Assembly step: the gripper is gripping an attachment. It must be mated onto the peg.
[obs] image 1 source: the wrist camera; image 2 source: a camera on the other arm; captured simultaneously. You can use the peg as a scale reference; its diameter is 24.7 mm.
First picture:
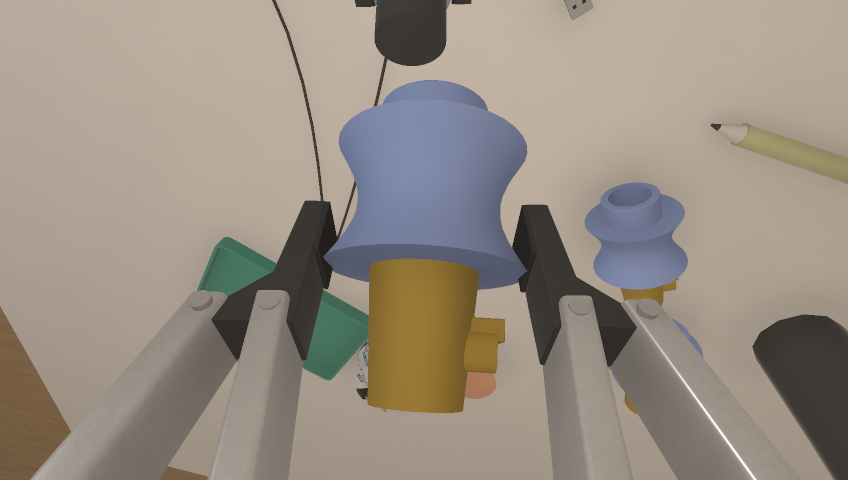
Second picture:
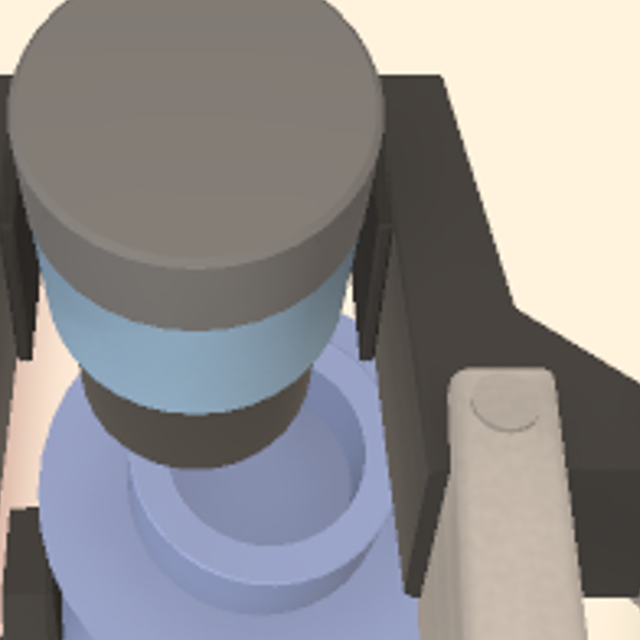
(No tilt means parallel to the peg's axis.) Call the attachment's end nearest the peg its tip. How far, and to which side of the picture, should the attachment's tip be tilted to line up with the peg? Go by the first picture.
2.7° to the left

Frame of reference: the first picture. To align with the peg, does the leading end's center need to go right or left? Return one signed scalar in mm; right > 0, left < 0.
-8.7

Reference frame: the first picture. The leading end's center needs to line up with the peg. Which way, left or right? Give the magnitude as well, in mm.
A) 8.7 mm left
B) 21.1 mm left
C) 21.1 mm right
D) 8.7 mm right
A
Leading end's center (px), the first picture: (434,113)
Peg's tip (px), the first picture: (410,41)
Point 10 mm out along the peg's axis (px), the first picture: (409,66)
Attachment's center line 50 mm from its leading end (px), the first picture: (424,264)
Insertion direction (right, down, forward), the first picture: [0.02, -0.96, 0.29]
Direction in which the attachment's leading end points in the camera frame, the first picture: [0.07, -0.96, 0.28]
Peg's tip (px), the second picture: (195,358)
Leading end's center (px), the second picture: (266,446)
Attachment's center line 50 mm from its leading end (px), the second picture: (236,557)
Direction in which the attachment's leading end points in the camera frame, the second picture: [0.05, -0.52, -0.85]
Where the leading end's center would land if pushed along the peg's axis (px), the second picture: (277,355)
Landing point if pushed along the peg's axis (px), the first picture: (435,41)

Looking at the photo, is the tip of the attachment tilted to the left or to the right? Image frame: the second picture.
To the right.

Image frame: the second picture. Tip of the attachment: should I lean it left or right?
Left.

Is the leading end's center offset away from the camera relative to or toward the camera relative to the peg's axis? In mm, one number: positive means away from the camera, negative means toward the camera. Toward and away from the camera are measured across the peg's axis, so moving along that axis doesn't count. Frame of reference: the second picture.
+1.0

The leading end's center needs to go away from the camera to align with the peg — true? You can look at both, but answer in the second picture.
No
